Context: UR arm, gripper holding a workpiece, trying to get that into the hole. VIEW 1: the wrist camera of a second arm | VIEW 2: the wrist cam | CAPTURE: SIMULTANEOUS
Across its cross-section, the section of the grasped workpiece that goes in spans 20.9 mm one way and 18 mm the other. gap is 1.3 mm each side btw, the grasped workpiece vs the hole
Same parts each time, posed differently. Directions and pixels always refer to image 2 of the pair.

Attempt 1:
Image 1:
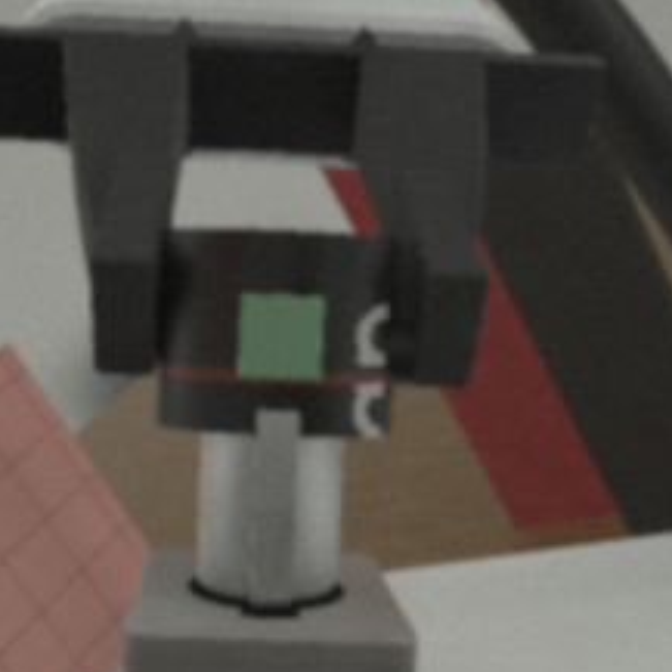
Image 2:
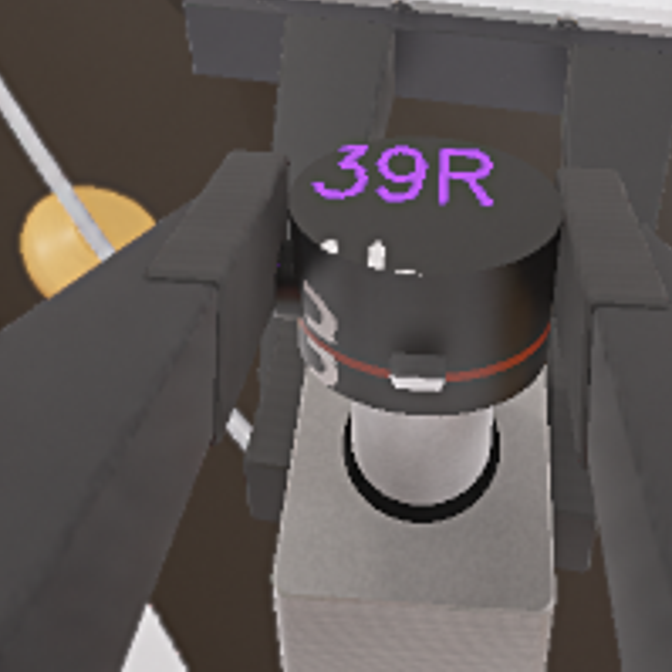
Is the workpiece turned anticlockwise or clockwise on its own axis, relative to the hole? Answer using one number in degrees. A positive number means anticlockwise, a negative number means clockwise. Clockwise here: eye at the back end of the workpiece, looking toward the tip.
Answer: 0
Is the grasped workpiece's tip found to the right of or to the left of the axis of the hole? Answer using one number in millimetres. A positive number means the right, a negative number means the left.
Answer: 0.0
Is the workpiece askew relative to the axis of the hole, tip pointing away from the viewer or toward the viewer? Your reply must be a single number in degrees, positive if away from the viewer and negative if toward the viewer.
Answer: 0
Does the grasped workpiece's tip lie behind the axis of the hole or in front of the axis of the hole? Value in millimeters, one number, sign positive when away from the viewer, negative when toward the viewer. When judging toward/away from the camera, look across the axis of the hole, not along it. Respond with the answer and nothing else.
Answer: 0.0
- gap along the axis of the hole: 0.9 mm

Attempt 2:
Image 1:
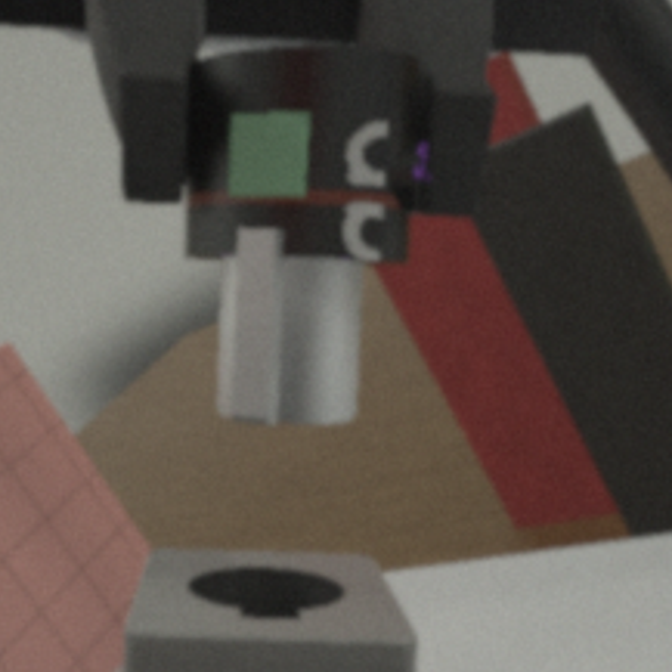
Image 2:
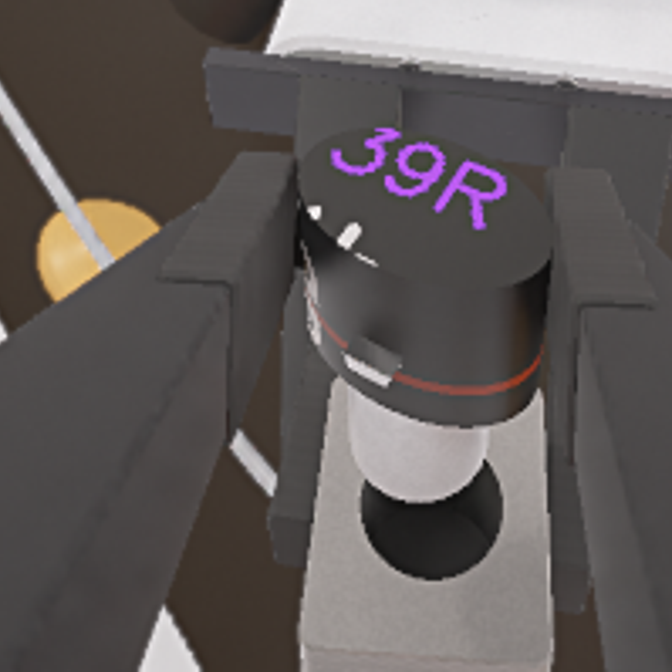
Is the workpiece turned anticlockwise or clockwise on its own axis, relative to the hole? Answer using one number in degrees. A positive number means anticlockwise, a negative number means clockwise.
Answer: -25
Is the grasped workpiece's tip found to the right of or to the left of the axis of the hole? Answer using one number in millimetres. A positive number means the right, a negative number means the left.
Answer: -1.9
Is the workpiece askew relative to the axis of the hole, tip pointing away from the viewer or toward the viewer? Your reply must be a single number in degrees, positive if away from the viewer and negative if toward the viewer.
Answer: 0
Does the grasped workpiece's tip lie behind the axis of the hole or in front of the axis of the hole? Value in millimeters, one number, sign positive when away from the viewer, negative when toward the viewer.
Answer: -3.1
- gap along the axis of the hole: 22.0 mm

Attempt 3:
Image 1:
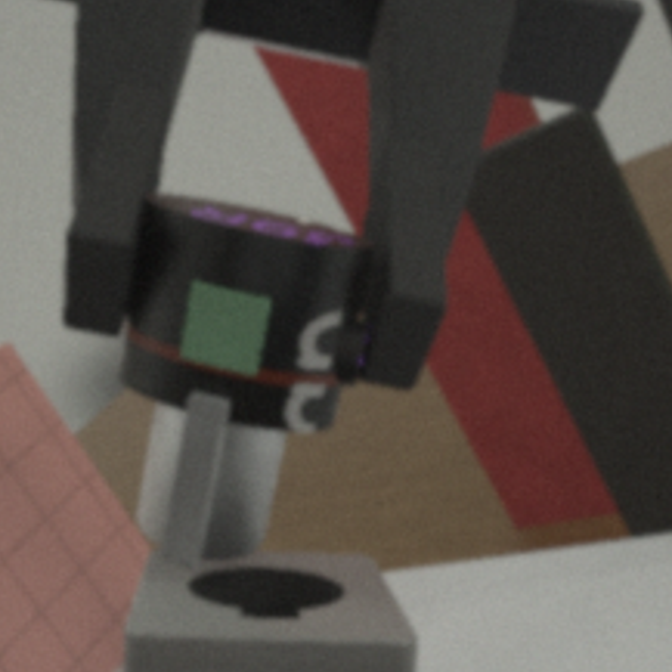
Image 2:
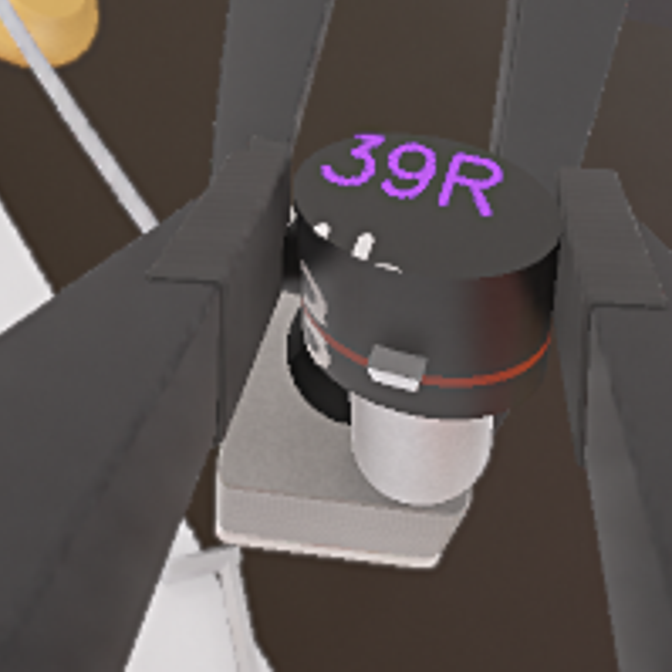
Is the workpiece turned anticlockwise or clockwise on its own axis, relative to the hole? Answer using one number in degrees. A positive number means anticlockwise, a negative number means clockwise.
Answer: -12
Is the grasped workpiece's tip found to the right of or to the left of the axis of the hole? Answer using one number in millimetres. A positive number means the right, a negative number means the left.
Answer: 11.6
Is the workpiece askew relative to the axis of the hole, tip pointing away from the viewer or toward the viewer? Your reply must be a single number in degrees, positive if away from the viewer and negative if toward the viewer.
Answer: -11
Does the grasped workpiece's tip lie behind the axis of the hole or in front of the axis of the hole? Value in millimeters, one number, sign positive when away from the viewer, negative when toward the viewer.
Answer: -9.7
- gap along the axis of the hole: 4.5 mm

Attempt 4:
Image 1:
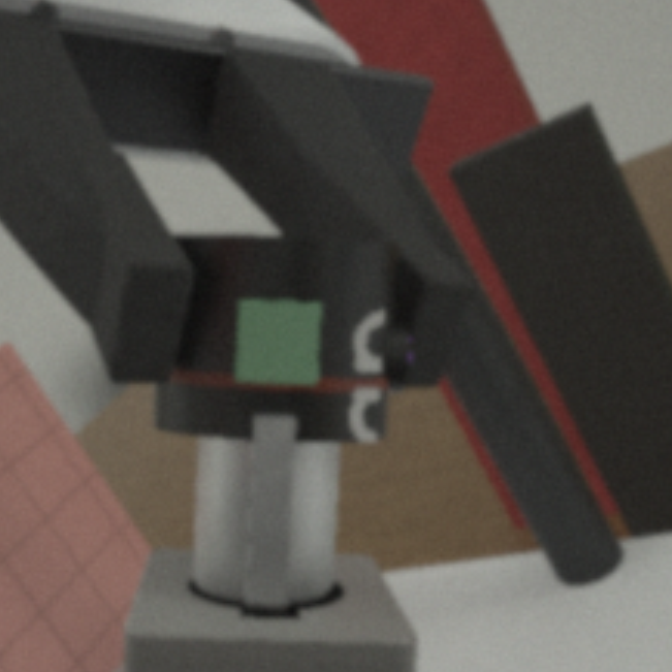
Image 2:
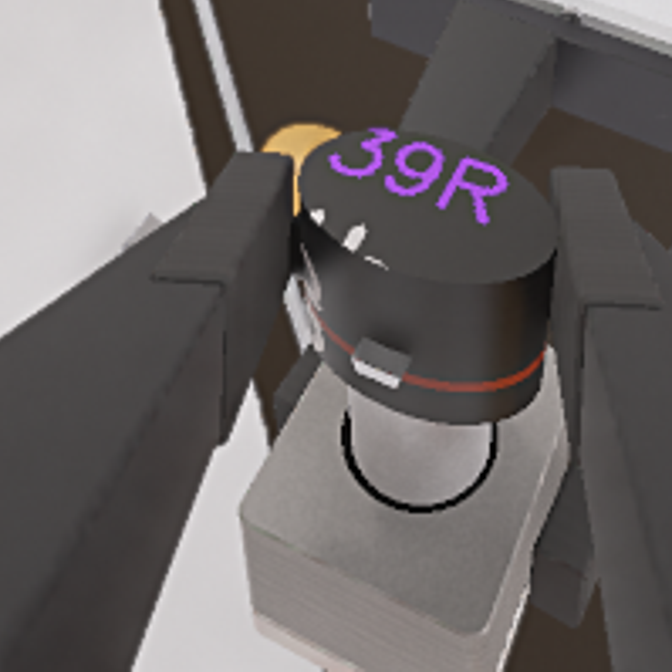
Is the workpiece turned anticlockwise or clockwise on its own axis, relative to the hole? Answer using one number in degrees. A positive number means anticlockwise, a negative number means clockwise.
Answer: 0
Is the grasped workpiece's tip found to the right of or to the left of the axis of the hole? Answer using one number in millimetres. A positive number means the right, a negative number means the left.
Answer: 0.1
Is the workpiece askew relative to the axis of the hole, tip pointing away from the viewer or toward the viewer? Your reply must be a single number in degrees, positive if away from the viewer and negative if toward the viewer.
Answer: 0
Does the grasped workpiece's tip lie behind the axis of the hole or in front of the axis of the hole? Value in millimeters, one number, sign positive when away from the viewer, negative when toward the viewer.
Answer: -0.8
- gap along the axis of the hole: 0.2 mm

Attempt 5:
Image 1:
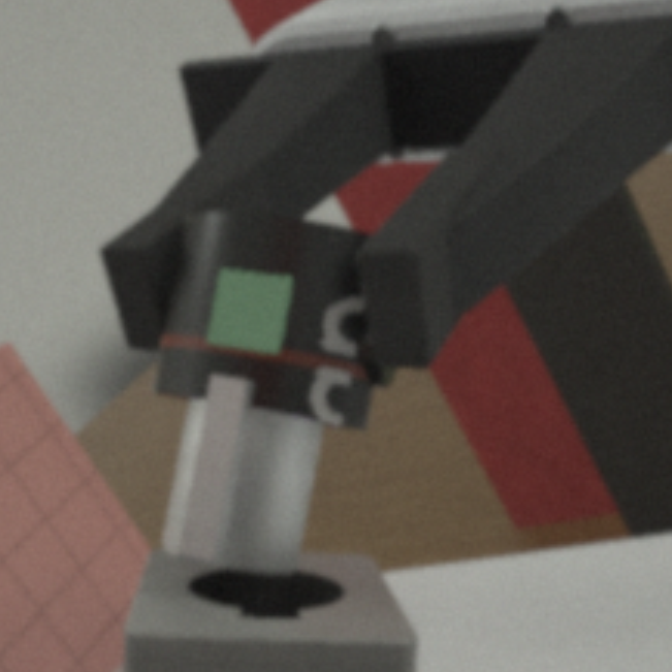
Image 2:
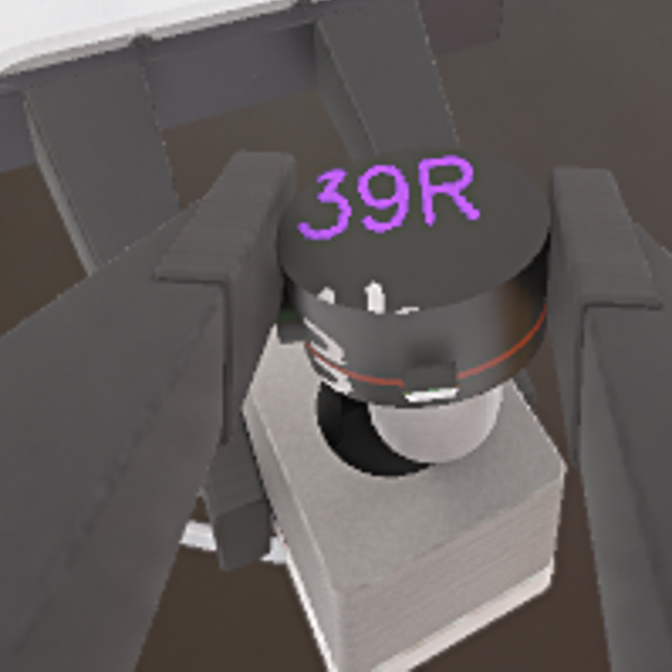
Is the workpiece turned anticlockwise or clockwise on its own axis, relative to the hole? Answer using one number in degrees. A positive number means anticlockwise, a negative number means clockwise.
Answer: -22
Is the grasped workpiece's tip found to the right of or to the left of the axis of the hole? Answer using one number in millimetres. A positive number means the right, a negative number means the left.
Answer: 5.9
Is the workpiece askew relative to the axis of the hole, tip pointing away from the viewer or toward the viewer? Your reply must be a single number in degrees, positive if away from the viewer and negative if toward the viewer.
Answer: 11
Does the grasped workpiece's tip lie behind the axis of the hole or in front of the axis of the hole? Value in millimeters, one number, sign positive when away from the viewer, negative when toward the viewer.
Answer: -0.4
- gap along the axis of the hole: 2.6 mm
